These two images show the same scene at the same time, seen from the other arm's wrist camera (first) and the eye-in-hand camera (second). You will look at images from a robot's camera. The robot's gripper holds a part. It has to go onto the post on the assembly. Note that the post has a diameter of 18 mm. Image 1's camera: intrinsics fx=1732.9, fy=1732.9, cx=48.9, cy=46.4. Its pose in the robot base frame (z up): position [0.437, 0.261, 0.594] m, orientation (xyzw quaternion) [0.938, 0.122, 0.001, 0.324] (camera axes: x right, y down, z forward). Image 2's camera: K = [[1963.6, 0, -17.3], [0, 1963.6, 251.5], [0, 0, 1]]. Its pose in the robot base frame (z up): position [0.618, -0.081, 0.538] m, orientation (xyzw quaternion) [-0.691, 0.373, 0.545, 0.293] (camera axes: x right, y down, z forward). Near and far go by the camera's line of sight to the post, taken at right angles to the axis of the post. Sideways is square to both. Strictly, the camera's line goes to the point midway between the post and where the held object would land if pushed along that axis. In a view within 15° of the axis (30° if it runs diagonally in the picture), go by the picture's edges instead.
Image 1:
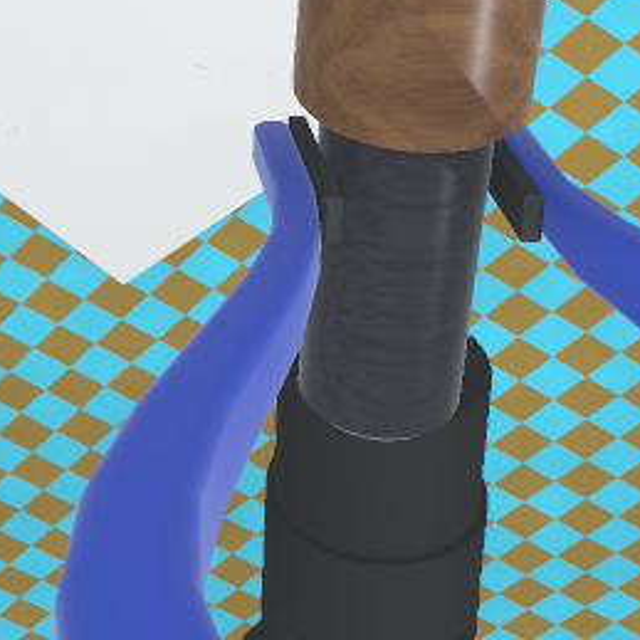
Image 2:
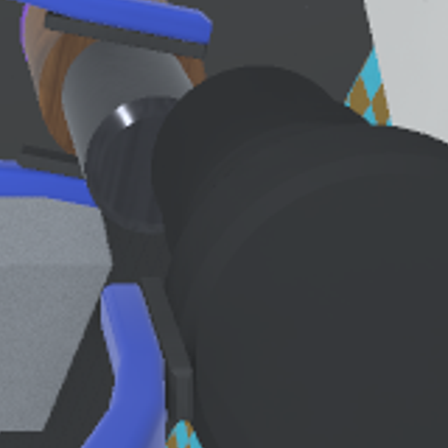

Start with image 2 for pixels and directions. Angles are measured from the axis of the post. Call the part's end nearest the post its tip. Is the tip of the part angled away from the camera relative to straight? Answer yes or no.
yes
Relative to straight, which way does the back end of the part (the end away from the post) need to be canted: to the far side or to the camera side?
Far side
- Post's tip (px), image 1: [376, 400]
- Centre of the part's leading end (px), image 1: [384, 361]
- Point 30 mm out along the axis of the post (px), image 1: [355, 596]
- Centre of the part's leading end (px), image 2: [253, 166]
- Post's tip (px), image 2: [157, 170]
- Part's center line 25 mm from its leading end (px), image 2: [291, 222]
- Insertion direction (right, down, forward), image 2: [-0.04, -0.33, 0.94]
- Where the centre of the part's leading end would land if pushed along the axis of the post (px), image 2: [249, 159]
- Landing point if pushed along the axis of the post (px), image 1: [386, 341]
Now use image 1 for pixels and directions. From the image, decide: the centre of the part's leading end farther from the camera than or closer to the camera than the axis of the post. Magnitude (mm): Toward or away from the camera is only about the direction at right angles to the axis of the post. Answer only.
11 mm farther
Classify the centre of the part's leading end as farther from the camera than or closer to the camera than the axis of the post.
Farther
